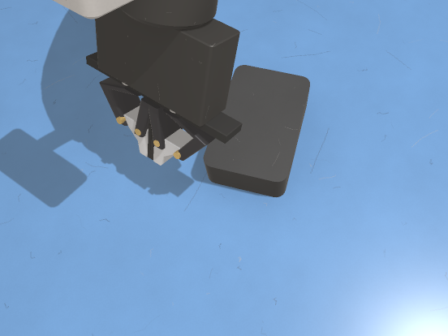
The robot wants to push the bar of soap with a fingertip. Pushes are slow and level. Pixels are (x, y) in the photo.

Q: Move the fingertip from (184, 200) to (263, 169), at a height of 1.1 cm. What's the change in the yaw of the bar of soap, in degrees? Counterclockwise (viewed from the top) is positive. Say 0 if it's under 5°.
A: 22
